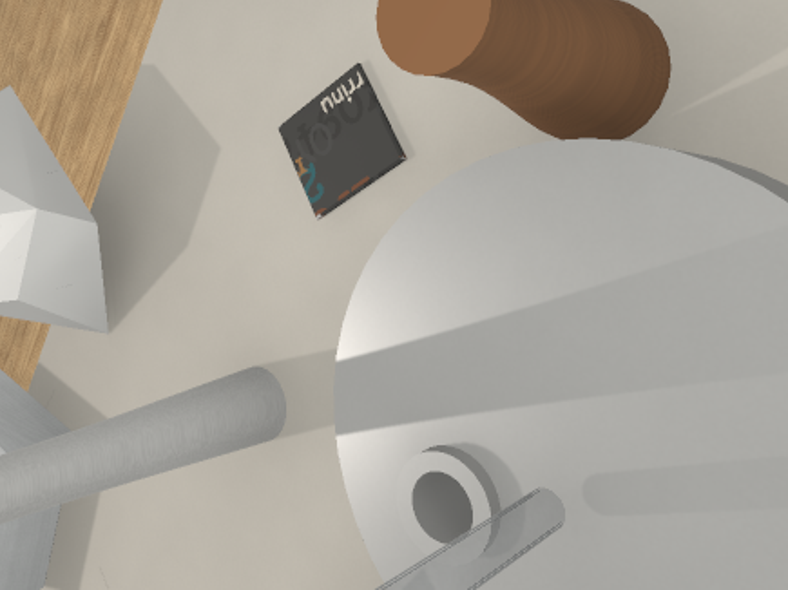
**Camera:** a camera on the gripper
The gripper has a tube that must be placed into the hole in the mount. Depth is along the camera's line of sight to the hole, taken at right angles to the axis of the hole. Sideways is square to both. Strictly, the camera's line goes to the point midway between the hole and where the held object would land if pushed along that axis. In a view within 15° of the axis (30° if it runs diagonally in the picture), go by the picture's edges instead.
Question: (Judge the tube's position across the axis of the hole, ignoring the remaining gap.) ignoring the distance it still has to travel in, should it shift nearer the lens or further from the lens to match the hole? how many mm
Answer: further from the lens, 17.1 mm

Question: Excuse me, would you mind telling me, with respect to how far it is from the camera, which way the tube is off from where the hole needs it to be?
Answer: Too near the camera

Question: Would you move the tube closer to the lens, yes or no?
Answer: No

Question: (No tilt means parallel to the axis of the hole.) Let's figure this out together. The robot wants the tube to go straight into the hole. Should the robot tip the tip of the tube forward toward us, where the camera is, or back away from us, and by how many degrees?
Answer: Back away from us, 5 degrees.

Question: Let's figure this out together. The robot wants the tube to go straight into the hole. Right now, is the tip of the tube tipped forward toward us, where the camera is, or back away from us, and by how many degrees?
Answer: Forward toward us, 5 degrees.

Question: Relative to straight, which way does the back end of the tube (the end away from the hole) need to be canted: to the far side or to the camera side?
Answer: Camera side

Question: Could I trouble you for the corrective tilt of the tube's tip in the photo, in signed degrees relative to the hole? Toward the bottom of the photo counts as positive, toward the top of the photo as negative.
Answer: -4°

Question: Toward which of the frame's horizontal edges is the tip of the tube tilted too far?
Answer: Toward the bottom edge
